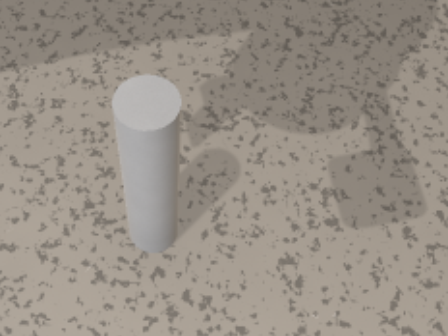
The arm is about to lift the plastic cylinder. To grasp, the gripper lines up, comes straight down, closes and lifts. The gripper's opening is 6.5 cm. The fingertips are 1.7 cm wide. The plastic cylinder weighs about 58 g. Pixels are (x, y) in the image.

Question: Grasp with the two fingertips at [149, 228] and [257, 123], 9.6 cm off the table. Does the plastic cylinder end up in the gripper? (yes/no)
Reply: no
